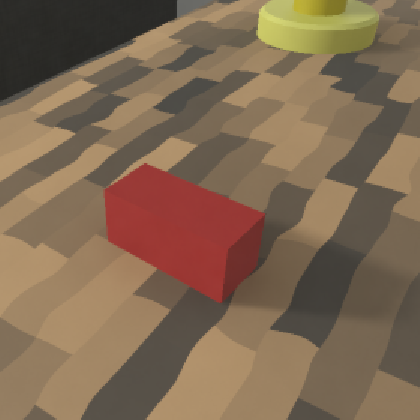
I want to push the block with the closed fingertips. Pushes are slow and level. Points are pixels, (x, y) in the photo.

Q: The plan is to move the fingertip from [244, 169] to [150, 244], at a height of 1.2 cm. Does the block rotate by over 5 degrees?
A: Yes
